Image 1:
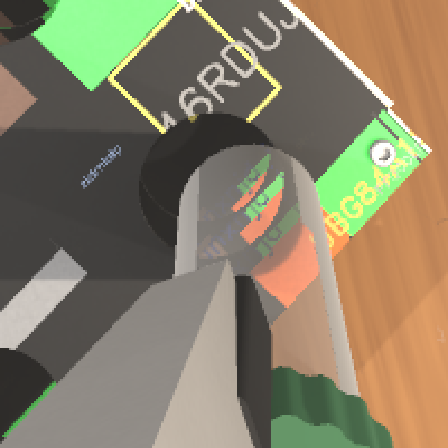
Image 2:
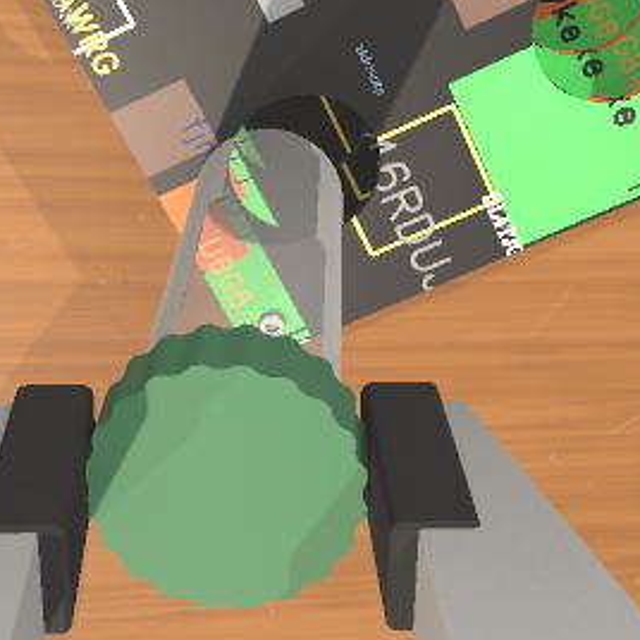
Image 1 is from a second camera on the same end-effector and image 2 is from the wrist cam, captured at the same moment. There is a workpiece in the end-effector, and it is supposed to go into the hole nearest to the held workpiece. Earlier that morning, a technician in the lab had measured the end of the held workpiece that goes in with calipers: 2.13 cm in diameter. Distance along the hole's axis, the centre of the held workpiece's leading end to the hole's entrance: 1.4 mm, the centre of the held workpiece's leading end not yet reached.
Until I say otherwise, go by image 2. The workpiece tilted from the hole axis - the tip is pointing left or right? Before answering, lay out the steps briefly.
Tip at (268, 197)
50 mm back along its center line: (246, 349)
If it were straight, that would be at (282, 387)
The difference has a component of 31.5 px left
At about 8.84 px/mm, that's 31.5 / 8.84 = 3.6 mm
Its back end leans asin(3.6 / 50) = 4° that way, so its tip points right
=> Right
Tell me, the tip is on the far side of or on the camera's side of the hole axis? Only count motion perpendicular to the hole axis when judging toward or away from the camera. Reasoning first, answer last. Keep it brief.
Image 2: tip at (268, 197), hole at (304, 166)
Image 1: tip at (250, 211), hole at (212, 186)
Let g be the gap along the axis, d the offset away from image 2's camera, and s the offset to the right in image 2
s ≈ -5.6 mm
In image 2 it looks 3.7 mm out along the axis: 0.42 g + 0.91 d + 0.03 s = 3.7
In image 1 it looks 4.6 mm across the axis (right is positive): 0.98 d - 0.2 s = 4.6
Solving: g = 1.5 mm, d = 3.6 mm
=> Far side
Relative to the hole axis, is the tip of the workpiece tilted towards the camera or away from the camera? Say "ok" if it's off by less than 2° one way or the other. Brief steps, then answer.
If it were straight, the workpiece would be seen about 26° from end-on
It's seen about 20° from end-on
Its back end leans 26 - 20 = 6° towards the camera, so its tip points away from the camera
=> Away
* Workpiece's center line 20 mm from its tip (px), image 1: (253, 268)
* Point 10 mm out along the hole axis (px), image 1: (216, 204)
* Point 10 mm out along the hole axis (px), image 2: (308, 196)
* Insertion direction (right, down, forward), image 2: [-0.01, -0.51, 0.86]
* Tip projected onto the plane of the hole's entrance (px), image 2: (268, 193)
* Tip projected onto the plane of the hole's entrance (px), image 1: (249, 208)
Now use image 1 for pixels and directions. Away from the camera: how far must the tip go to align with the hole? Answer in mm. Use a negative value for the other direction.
-5.0
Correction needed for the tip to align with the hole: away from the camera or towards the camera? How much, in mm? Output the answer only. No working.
Towards, 5.0 mm
